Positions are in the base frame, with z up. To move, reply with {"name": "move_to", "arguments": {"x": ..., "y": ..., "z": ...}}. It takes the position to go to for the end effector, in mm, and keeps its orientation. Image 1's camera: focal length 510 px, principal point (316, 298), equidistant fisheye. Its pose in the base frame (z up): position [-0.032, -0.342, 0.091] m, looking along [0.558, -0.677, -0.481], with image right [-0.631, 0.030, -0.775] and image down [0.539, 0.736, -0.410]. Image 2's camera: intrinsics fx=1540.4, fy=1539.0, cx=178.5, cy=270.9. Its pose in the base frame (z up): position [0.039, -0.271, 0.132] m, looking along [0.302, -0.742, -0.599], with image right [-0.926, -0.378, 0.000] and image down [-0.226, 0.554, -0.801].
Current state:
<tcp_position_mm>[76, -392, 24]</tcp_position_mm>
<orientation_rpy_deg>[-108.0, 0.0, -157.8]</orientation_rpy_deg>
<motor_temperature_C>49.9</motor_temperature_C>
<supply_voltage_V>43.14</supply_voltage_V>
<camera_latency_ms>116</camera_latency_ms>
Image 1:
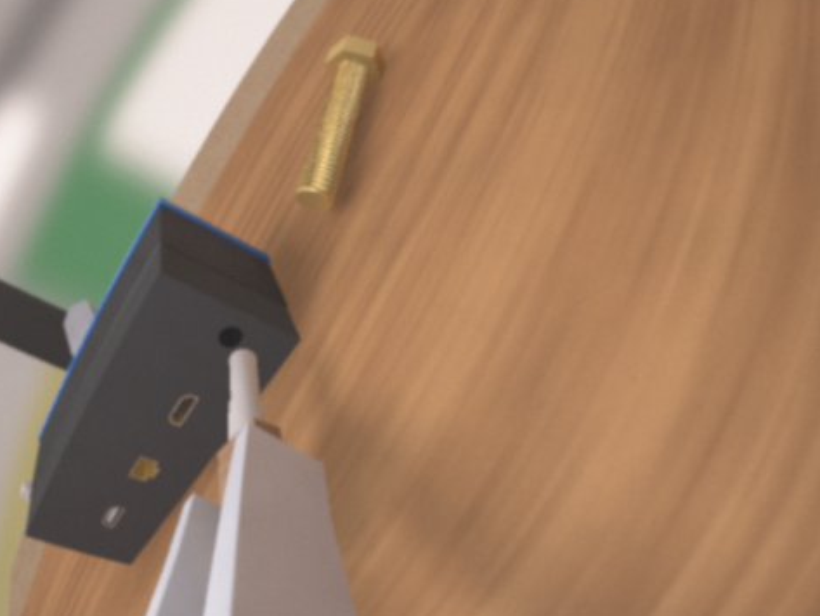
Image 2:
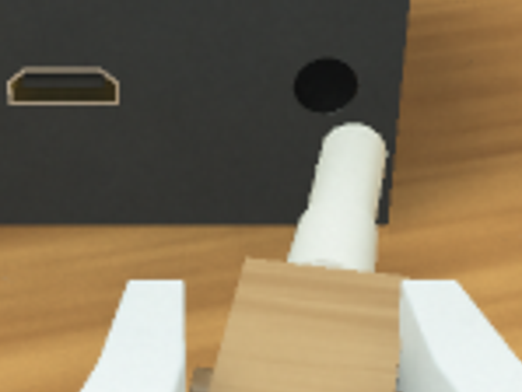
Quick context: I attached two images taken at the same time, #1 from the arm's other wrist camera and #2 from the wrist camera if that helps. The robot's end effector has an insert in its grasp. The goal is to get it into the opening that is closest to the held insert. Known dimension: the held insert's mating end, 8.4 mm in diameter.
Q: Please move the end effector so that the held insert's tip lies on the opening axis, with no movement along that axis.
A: {"name": "move_to", "arguments": {"x": 78, "y": -391, "z": 25}}
